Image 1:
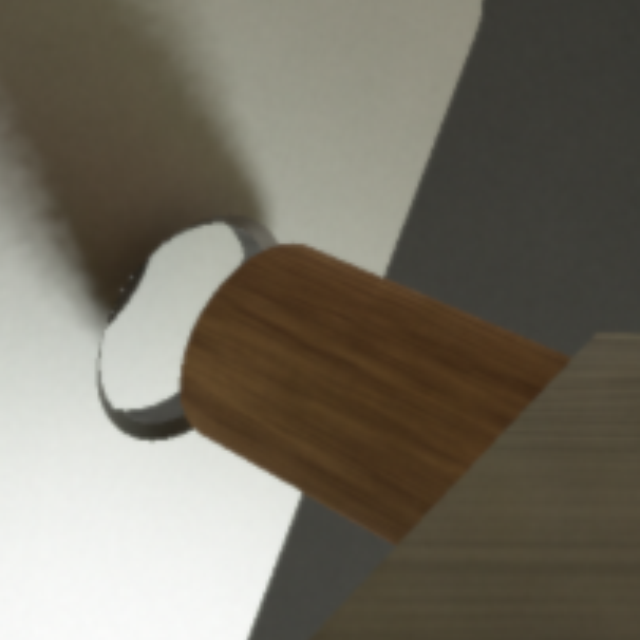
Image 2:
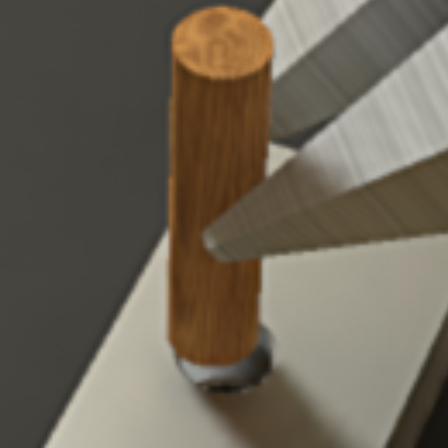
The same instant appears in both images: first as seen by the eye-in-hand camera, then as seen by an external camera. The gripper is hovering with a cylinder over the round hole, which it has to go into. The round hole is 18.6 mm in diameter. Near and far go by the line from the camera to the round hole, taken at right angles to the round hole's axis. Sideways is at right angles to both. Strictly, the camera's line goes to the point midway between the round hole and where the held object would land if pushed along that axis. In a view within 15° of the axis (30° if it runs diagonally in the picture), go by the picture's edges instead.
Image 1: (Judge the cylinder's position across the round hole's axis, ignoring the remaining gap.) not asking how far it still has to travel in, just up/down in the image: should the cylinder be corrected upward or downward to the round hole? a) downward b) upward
a
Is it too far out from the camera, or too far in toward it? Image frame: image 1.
Too far out from the camera, 2.6 mm.
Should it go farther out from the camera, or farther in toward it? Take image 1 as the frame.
Farther in toward the camera, 2.6 mm.
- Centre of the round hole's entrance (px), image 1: (198, 326)
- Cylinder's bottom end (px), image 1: (264, 341)
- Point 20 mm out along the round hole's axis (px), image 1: (356, 404)
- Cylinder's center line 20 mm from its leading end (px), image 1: (426, 421)
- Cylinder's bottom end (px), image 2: (212, 332)
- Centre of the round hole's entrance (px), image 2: (226, 352)
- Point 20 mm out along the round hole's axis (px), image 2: (227, 285)
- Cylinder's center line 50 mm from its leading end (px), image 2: (219, 157)
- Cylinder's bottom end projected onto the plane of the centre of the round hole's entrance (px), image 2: (212, 350)
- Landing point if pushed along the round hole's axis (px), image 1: (223, 321)
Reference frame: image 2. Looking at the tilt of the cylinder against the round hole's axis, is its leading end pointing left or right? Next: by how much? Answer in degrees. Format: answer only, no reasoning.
Left, 1°
